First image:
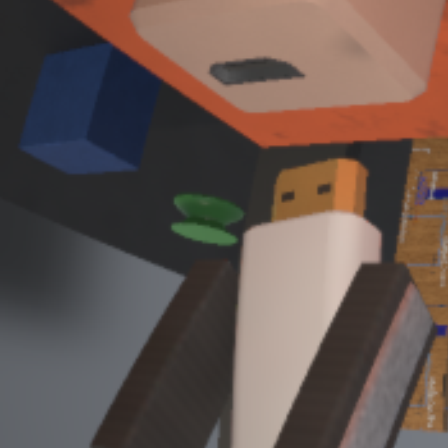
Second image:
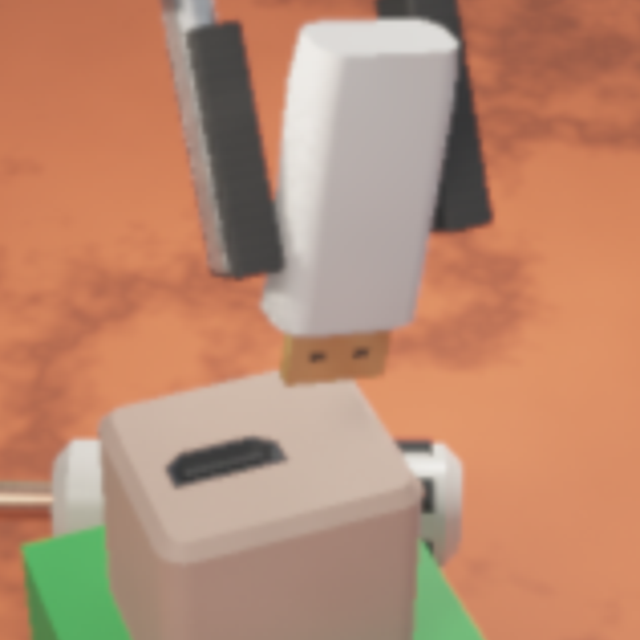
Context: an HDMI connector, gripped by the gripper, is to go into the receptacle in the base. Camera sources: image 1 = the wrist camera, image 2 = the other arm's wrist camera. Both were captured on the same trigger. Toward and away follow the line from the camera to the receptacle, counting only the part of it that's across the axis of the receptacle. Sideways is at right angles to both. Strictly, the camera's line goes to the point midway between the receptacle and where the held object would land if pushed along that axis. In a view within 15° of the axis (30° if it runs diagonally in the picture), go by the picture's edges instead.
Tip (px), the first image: (317, 170)
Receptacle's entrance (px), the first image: (251, 70)
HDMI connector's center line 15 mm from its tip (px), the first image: (308, 275)
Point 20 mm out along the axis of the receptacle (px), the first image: (220, 204)
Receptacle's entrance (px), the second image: (223, 459)
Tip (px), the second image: (328, 374)
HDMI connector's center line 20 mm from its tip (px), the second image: (349, 238)
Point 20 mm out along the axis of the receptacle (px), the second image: (221, 340)
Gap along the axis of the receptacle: 14.1 mm
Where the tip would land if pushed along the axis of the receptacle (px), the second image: (327, 456)
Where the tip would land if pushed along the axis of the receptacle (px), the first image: (337, 77)
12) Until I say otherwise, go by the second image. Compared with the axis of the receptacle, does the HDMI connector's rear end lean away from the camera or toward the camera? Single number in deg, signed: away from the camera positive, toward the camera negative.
7
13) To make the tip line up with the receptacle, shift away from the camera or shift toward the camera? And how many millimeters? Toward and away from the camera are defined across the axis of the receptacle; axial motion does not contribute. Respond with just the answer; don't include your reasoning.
0.6 mm toward
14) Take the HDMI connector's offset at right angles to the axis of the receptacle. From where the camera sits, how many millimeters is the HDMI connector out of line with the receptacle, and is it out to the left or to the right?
14.0 mm, to the right
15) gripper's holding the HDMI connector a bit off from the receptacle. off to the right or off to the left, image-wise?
to the right
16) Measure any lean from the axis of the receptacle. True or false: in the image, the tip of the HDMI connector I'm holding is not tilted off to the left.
False
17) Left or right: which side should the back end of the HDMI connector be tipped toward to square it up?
Left
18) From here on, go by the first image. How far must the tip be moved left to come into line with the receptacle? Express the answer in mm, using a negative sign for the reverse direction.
13.0
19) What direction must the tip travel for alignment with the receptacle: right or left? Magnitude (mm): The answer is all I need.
13.0 mm left
